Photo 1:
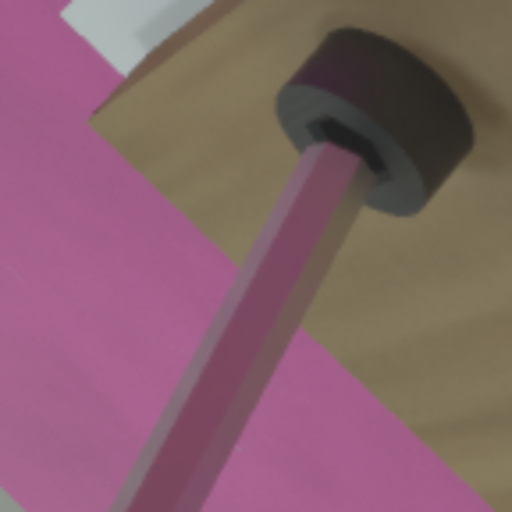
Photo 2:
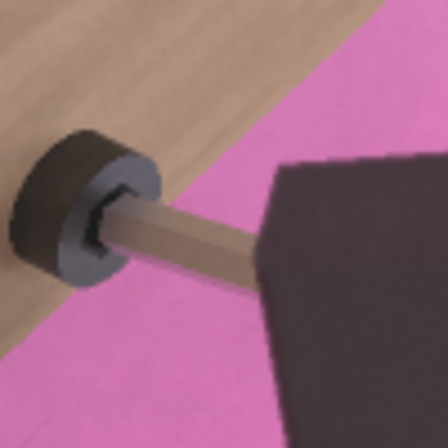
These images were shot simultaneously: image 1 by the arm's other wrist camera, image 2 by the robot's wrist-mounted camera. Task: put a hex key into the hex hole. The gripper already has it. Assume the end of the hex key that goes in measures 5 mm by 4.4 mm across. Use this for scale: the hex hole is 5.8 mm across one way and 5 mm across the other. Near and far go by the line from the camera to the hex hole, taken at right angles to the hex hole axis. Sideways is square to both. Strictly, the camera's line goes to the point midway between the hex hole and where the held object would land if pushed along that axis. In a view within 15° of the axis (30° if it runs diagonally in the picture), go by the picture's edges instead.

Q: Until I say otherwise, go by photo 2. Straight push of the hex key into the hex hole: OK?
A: Not yet. Swing the hex key's back end 6° down in the image and 10° away from the camera, pivoting on its leading end. Turn it 9° counterclockwise, as seen from its back end. Then slide it straight in.
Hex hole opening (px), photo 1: (349, 151)
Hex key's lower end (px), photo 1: (344, 158)
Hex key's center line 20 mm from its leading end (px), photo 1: (202, 421)
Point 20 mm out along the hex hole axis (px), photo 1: (158, 375)
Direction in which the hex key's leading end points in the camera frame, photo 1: [0.48, -0.83, 0.26]
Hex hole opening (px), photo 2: (111, 221)
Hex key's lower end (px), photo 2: (117, 221)
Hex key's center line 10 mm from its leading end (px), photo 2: (206, 250)
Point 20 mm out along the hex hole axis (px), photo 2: (300, 317)
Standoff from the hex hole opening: 0.0006 m
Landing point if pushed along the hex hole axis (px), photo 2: (112, 219)
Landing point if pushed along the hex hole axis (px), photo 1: (349, 153)
